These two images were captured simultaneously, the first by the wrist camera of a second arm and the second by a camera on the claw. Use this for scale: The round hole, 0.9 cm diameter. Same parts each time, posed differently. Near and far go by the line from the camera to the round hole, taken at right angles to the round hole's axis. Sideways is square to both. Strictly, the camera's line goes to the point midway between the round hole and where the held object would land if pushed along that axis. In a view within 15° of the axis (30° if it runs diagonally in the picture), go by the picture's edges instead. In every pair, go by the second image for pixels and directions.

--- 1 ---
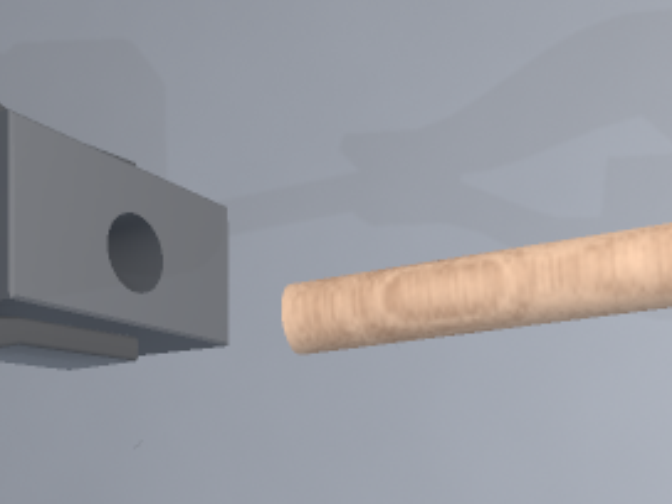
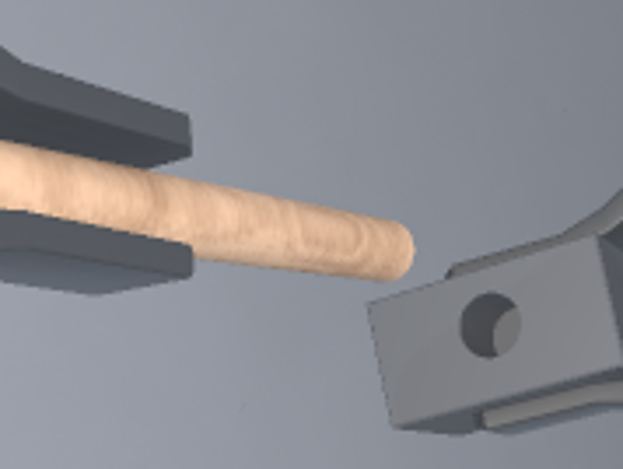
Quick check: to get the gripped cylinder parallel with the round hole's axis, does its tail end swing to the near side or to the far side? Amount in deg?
Near side, 5.1°
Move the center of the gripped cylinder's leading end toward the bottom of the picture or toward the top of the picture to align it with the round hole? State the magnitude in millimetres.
Down, 4.0 mm
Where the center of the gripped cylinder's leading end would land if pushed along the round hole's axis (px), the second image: [443, 275]

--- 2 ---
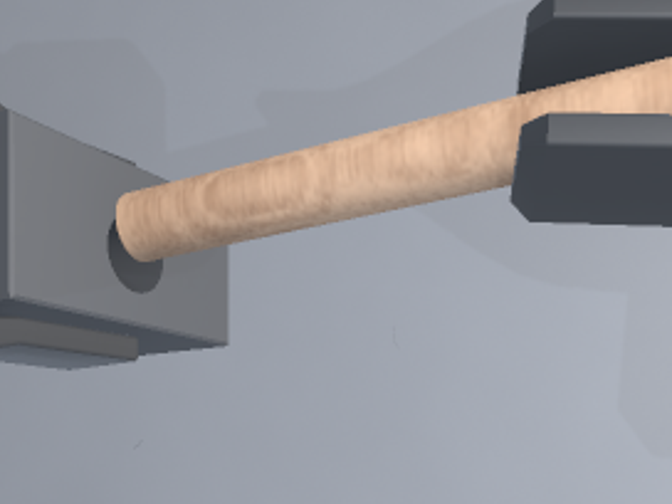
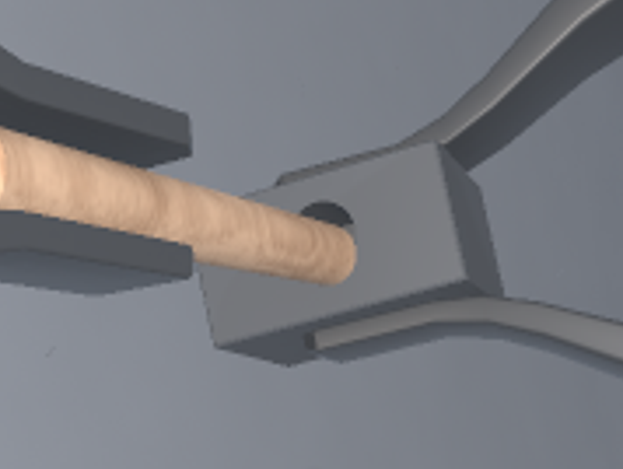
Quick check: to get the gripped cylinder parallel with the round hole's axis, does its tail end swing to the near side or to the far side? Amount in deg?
Near side, 2.1°
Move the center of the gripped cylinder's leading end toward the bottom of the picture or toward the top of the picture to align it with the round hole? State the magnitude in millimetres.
Up, 1.7 mm
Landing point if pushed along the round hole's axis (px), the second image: [329, 256]

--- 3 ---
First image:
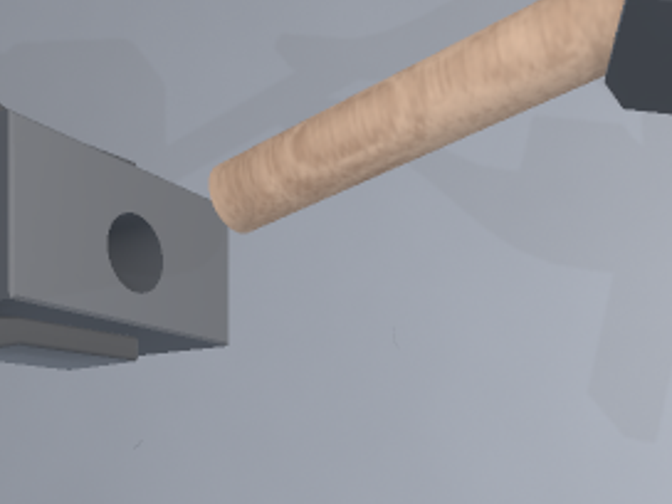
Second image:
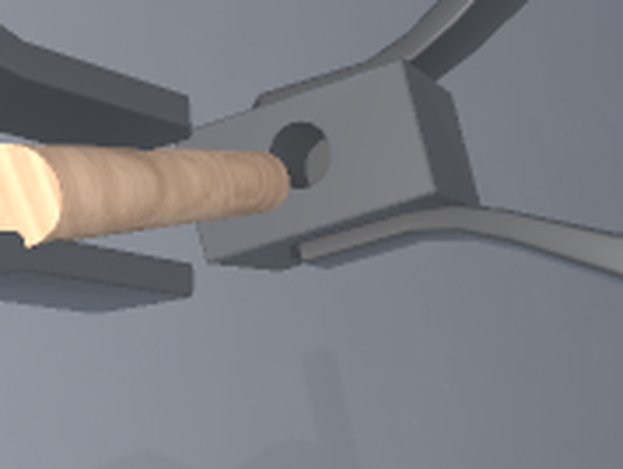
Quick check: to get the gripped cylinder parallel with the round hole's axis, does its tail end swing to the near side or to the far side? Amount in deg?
Far side, 9.3°
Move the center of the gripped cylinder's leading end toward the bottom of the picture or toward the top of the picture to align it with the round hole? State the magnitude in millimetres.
Up, 4.8 mm
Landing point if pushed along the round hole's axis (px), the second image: [296, 192]

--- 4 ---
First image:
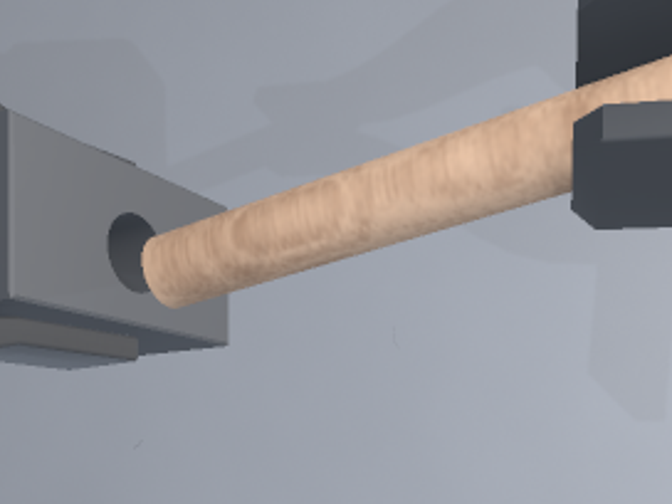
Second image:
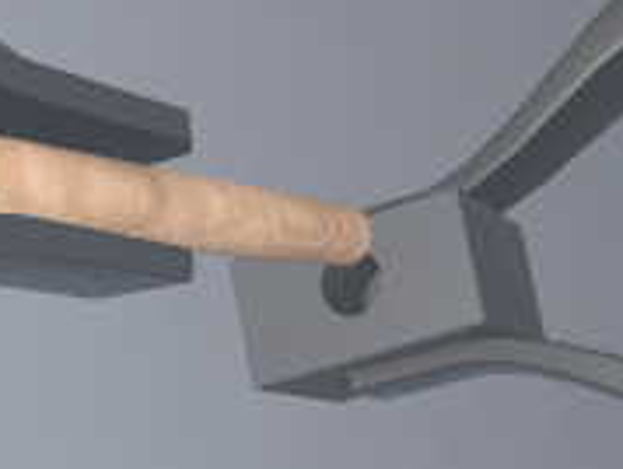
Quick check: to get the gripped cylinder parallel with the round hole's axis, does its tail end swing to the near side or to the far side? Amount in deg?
Far side, 3.1°
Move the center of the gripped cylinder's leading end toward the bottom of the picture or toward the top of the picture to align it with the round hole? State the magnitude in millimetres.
Down, 5.2 mm
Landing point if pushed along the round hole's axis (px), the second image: [368, 246]

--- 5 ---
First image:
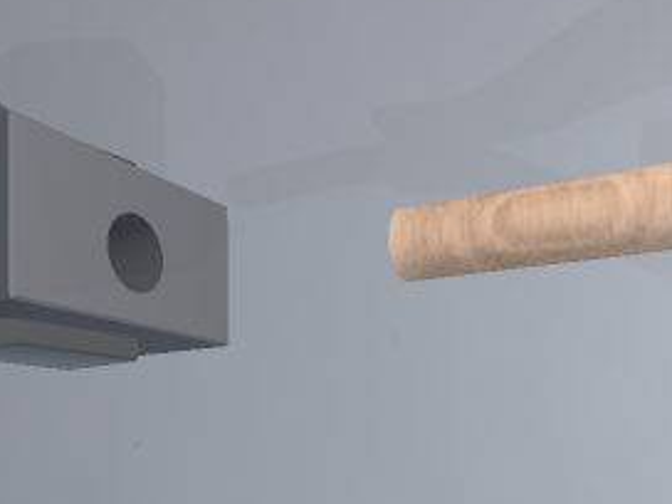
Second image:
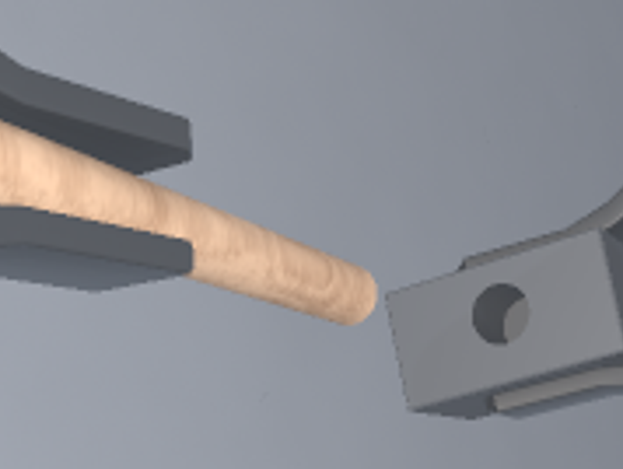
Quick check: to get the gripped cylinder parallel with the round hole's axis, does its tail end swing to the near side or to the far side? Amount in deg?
Near side, 0.3°
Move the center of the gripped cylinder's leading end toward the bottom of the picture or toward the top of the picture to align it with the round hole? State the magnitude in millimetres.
Up, 4.3 mm
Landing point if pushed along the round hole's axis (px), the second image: [440, 324]

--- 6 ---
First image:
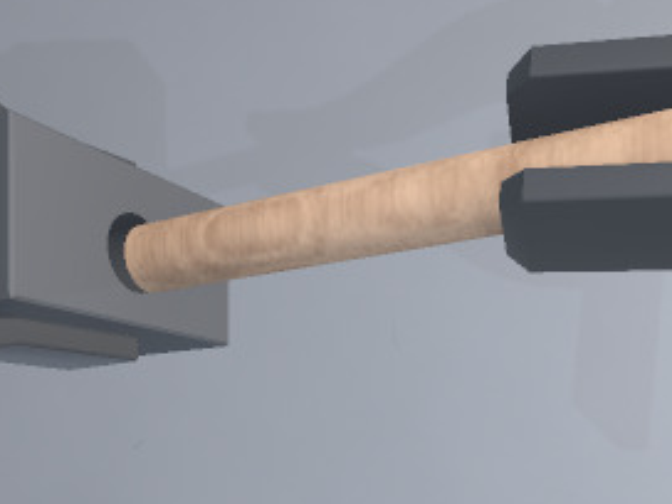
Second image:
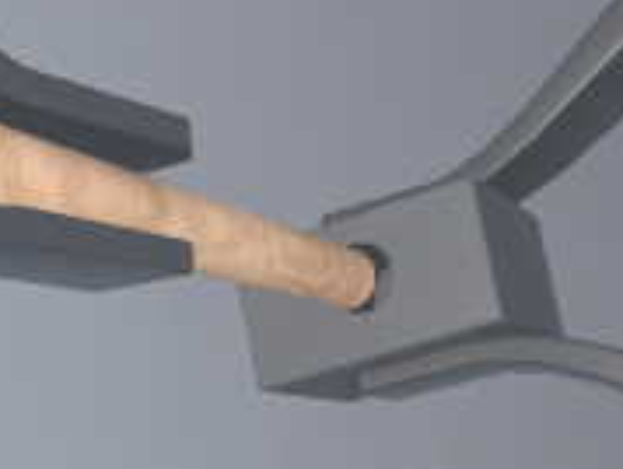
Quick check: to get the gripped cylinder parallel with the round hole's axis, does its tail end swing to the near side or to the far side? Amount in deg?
0.0°
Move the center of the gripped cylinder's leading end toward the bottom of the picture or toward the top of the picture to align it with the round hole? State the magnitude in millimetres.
Up, 0.7 mm
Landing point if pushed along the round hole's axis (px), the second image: [348, 279]
